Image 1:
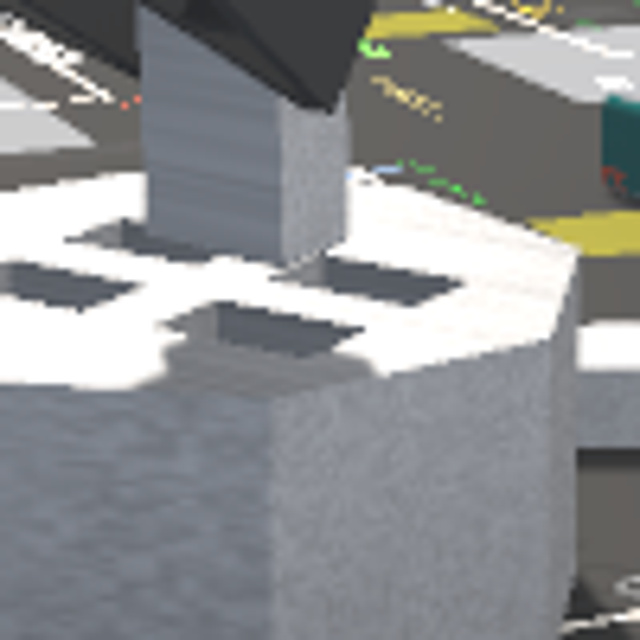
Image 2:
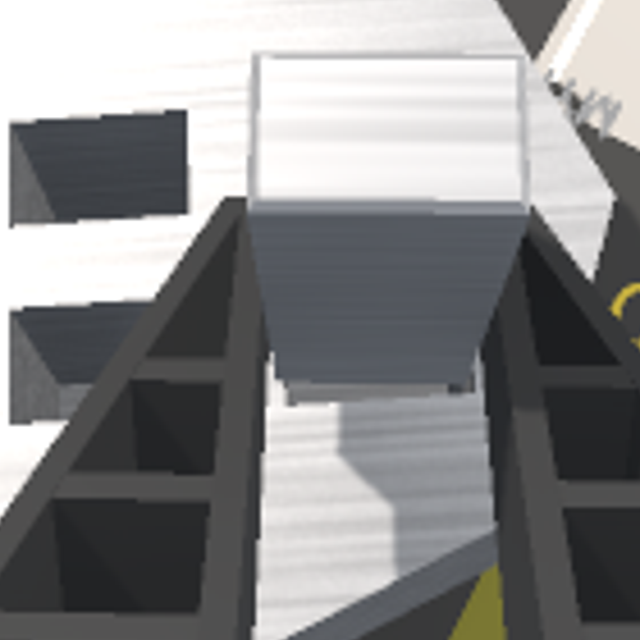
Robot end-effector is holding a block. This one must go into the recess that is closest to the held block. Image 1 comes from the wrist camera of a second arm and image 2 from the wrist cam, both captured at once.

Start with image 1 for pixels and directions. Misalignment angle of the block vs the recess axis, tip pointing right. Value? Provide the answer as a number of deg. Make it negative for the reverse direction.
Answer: 2
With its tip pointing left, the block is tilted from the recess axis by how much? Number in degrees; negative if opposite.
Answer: -2
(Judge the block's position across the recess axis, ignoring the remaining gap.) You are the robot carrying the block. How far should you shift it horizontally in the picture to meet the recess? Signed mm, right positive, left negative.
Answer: +1 mm
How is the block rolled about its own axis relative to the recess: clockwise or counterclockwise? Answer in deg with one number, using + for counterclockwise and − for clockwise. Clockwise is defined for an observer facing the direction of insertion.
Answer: -5
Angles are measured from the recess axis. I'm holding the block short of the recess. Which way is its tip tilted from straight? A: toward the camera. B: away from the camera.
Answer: B
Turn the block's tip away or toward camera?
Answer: toward
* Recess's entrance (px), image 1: (259, 328)
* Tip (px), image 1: (247, 242)
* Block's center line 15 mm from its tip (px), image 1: (243, 98)
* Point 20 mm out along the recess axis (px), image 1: (259, 135)
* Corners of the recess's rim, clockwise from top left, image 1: (149, 326), (216, 298), (370, 329), (306, 359)
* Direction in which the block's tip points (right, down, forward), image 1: [0.02, 0.99, 0.16]
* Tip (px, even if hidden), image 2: (370, 328)
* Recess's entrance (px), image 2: (375, 340)
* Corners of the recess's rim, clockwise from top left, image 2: (278, 289), (463, 276), (476, 393), (285, 406)
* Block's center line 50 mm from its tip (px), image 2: (384, 175)
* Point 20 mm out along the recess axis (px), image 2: (380, 284)
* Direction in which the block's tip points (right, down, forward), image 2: [0.03, 0.39, 0.92]
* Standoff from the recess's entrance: 9 mm
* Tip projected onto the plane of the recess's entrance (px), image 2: (368, 351)
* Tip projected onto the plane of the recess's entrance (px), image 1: (247, 329)
